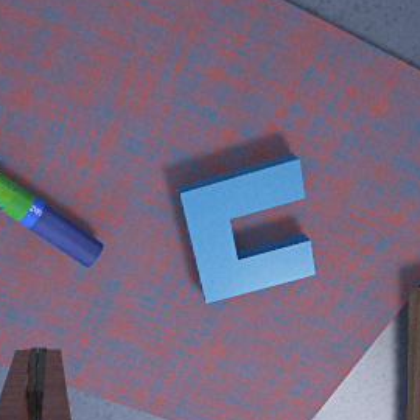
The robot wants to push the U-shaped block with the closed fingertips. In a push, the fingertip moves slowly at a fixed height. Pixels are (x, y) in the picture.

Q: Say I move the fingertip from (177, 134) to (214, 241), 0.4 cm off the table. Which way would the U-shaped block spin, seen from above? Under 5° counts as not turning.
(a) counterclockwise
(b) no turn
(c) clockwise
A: a
